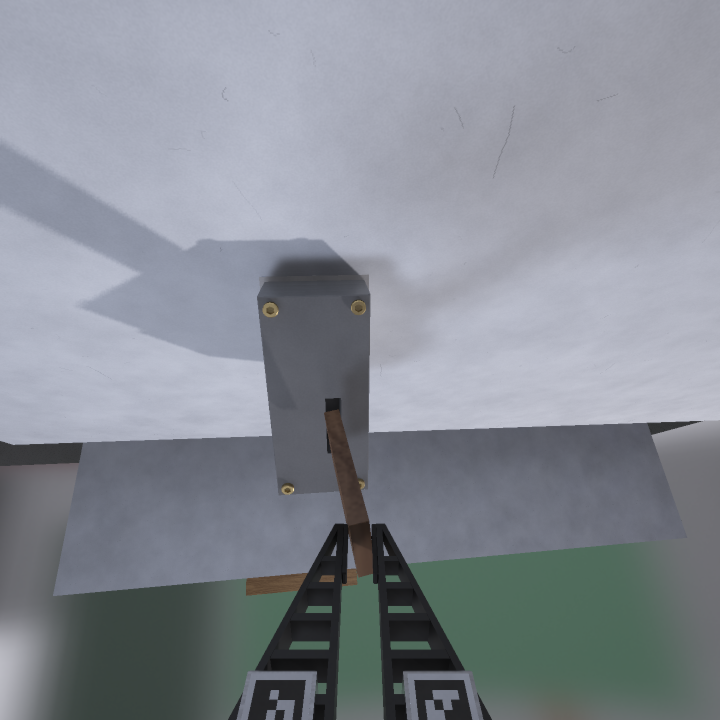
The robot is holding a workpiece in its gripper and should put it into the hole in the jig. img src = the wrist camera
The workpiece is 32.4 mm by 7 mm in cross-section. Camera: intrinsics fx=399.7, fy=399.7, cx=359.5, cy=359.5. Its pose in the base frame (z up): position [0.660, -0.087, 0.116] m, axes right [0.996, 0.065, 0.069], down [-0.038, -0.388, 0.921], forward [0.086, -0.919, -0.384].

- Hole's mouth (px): (334, 426)
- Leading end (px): (335, 436)
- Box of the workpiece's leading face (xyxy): [323, 409, 346, 461]
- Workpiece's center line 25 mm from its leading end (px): (345, 476)
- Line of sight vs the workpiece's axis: 44 degrees
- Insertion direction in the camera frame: [-0.09, -0.42, 0.90]
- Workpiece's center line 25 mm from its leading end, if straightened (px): (338, 471)
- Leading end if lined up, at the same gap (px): (334, 441)
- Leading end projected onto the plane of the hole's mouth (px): (334, 421)

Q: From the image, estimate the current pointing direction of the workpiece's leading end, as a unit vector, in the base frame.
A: [-0.12, -0.57, -0.81]

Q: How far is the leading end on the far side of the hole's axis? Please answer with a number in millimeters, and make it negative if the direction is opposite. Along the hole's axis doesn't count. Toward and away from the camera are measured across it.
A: -3.0

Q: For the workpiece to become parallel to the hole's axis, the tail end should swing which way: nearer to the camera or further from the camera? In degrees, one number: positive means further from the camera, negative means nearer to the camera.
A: -8

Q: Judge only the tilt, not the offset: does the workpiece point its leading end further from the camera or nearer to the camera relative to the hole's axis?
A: Nearer

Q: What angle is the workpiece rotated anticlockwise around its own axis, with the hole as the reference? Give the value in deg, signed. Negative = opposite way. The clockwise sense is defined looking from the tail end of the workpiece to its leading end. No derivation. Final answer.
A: 7

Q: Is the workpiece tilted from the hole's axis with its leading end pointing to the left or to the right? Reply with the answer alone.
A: Left

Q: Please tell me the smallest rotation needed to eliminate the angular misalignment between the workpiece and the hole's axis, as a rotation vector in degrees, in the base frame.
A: [-7, -5, 5]

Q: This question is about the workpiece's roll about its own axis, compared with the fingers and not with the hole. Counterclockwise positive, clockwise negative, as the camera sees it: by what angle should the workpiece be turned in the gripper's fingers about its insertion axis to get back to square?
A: -5°

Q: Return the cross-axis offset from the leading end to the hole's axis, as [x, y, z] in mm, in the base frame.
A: [-0.4, -2.2, 2.0]

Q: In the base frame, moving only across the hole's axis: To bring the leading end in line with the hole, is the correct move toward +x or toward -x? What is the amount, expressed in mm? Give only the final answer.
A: -x, 0.4 mm
